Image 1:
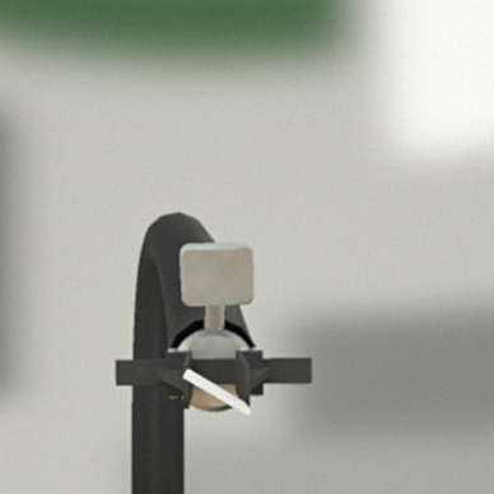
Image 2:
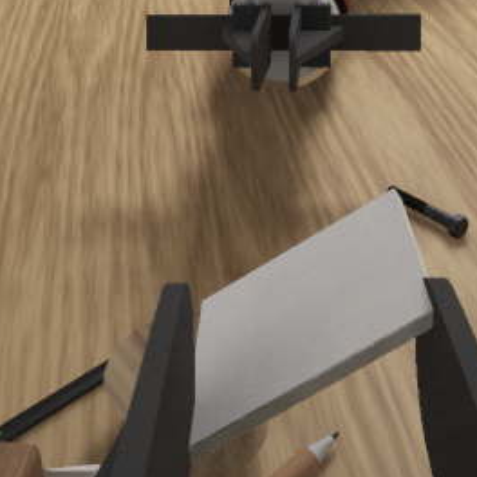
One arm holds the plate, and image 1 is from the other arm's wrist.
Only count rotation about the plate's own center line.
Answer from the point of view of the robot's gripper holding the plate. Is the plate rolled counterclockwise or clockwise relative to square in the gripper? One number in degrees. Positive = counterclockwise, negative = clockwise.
31
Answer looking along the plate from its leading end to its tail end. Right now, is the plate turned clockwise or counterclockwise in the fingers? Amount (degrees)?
clockwise, 31°
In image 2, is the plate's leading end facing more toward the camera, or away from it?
away
